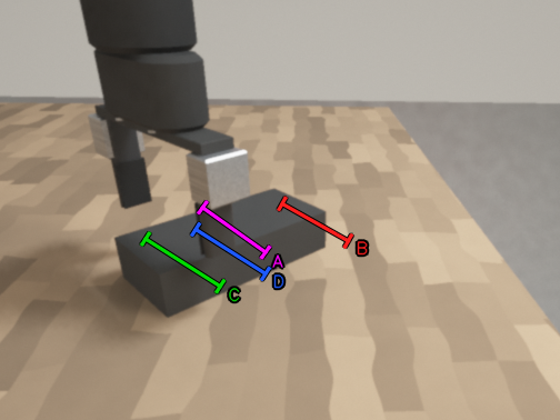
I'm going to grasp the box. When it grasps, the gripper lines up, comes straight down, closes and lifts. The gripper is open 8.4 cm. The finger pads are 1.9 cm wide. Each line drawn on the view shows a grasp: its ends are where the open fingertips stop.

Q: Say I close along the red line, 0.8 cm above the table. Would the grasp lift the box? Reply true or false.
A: false
